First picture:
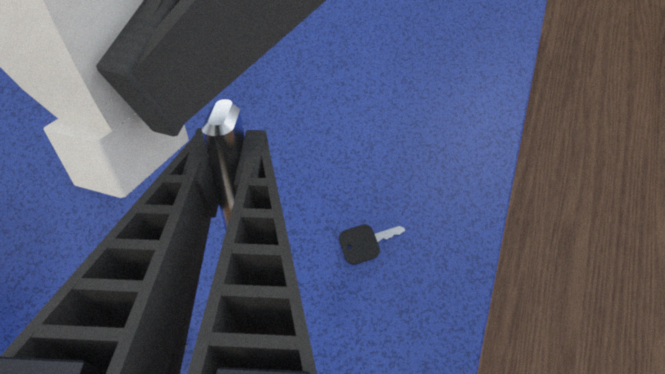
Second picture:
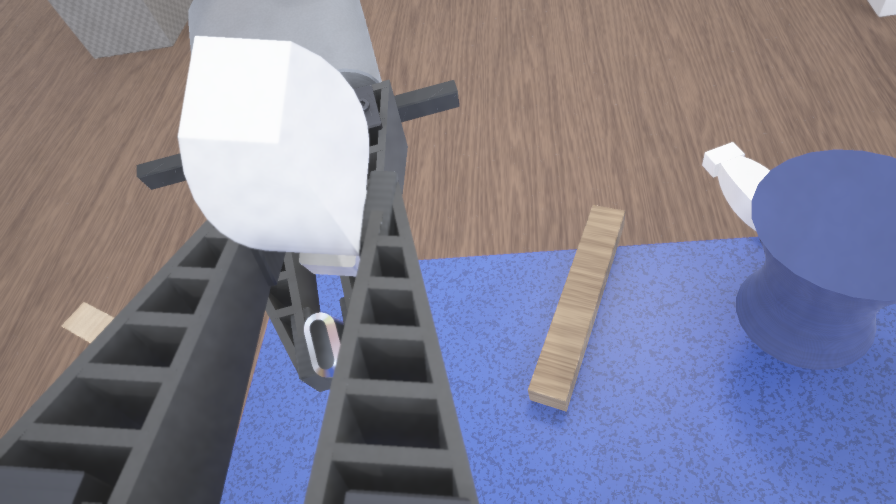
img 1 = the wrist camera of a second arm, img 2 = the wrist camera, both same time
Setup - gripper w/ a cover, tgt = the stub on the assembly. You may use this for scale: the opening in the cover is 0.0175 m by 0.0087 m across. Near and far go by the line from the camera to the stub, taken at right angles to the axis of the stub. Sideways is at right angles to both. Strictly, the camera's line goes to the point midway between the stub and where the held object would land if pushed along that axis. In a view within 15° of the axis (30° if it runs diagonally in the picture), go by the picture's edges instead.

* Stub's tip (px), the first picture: [220, 111]
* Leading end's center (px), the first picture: [135, 161]
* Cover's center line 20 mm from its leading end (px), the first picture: [100, 77]
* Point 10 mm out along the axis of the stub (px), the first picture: [213, 77]
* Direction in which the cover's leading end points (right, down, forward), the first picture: [0.03, 0.77, 0.64]
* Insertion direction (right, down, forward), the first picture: [-0.01, 0.75, 0.66]
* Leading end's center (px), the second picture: [341, 234]
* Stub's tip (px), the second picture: [321, 344]
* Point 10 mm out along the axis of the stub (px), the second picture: [311, 341]
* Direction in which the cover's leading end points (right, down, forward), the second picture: [-0.01, 0.21, 0.98]
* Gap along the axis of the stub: 3 mm
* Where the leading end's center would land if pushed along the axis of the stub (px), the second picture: [343, 236]
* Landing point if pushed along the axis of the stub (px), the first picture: [139, 171]
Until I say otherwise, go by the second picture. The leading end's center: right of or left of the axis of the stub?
Right
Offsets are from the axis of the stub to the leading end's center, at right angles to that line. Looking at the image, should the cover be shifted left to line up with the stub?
Yes
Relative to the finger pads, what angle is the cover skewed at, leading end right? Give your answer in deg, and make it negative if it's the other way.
-2
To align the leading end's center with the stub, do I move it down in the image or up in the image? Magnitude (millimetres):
29 mm down
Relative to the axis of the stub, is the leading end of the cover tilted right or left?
Left
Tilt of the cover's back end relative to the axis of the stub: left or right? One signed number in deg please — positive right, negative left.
2
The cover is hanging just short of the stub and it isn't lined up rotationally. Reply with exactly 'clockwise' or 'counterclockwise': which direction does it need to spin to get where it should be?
counterclockwise
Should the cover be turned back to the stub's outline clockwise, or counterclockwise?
counterclockwise
